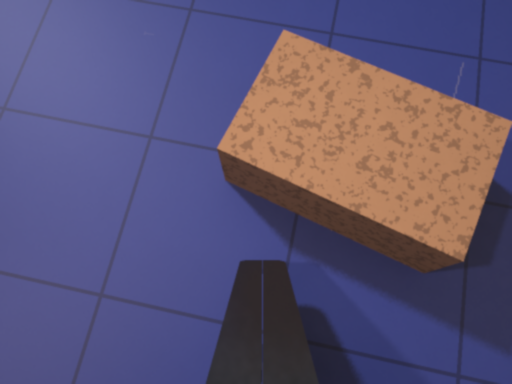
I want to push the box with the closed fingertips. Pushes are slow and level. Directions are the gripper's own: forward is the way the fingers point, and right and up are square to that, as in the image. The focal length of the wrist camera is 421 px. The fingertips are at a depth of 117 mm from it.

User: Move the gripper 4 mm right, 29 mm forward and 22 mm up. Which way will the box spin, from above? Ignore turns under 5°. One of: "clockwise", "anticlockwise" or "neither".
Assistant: clockwise
